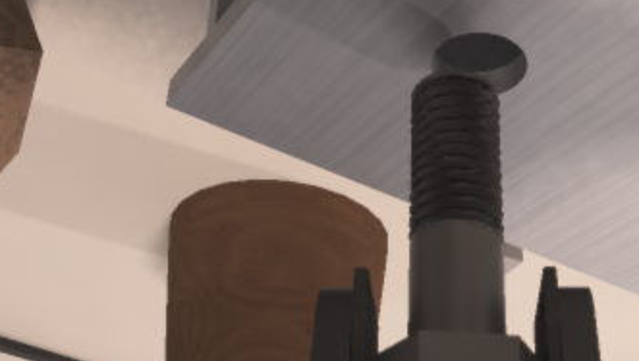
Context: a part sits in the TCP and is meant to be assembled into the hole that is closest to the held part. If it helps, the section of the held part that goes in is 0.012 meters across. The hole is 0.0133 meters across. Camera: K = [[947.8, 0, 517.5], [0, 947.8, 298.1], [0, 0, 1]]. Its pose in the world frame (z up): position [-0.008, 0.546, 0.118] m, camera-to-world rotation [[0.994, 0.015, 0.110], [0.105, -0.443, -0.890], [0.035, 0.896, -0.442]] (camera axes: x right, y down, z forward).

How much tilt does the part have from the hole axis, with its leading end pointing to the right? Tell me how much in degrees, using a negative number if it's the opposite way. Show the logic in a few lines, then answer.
Leading end at [455, 96]
30 mm back along its center line: [456, 296]
If it were straight, that would be at [456, 296]
The difference has a component of 0.0 px to the left
At about 8.34 px/mm, that's 0.0 / 8.34 = 0.0 mm
Its back end leans asin(0.0 / 30) = 0° that way
Answer: 0

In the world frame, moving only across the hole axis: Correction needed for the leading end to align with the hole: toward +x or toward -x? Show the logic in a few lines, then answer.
Move to the right ≈ 3.3 mm, along [1.00, 0.07, 0.00]
Move away from the viewer ≈ 0.1 mm, along [0.07, -1.00, 0.00]
x: 3.3 × 1.0 + 0.1 × 0.07 = 3.3 mm
Answer: +x

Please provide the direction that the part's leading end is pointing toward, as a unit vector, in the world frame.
[0.00, 0.00, -1.00]

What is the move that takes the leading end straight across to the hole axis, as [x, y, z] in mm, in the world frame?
[3.3, 0.1, 0.0]
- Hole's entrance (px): [479, 66]
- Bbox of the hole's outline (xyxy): [430, 32, 527, 97]
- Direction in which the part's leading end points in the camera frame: [-0.03, -0.90, 0.44]
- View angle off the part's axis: 52°
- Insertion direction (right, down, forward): [-0.03, -0.90, 0.44]
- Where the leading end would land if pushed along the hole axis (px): [455, 65]
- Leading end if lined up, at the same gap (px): [479, 96]
